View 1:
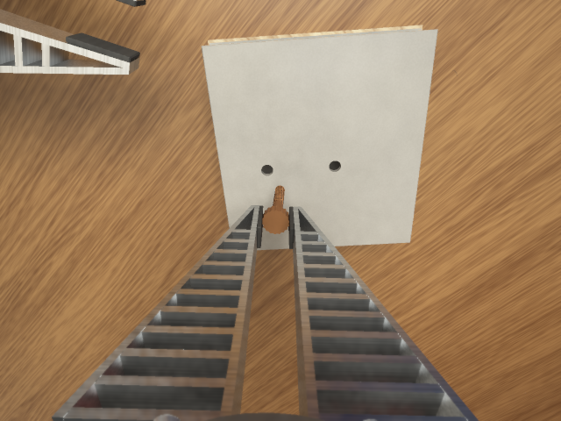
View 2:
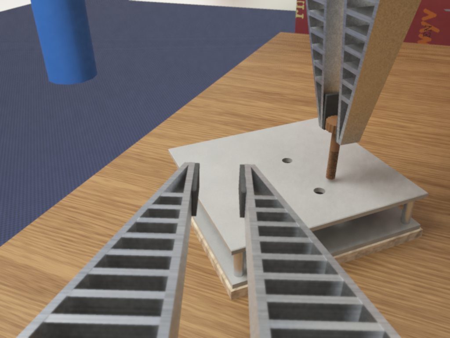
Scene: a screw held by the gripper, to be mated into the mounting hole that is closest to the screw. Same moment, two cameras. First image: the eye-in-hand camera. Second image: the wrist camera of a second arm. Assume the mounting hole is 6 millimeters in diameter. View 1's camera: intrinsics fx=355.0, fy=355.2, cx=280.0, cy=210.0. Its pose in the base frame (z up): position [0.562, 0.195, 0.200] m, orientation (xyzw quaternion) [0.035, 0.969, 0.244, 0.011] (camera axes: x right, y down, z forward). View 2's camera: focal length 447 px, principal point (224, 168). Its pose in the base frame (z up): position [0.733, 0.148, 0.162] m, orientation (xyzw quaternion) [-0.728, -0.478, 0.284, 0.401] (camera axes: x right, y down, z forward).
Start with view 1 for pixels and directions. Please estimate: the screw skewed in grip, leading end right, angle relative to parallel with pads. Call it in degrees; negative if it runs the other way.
3

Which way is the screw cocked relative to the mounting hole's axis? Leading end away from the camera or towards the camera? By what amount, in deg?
0 degrees

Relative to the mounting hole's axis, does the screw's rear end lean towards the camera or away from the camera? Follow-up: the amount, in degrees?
0 degrees

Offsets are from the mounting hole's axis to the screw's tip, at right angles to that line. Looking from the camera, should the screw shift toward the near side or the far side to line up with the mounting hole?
Near side

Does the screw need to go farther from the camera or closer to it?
Closer to the camera, by 9.3 mm.
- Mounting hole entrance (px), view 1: (267, 170)
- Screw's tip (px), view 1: (280, 189)
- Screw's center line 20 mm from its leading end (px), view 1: (277, 207)
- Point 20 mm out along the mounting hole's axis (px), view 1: (265, 186)
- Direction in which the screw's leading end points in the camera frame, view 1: [0.06, -0.47, 0.88]
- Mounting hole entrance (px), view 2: (319, 190)
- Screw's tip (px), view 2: (330, 177)
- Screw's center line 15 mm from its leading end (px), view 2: (333, 153)
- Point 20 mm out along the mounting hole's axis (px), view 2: (322, 156)
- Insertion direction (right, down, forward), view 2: [0.03, 0.86, 0.52]
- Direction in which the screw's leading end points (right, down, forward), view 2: [0.01, 0.83, 0.56]
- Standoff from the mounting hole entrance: 2.2 mm
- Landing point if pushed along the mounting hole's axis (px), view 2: (329, 180)
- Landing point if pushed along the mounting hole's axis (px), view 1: (280, 187)

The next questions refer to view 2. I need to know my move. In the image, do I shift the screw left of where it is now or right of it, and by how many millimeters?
Left of it, 4.8 mm

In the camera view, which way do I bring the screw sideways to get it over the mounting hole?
To the left

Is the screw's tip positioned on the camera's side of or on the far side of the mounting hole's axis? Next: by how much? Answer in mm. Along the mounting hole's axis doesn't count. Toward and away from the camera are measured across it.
10.7 mm to the far side

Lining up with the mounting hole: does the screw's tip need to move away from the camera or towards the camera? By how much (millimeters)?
10.7 mm towards
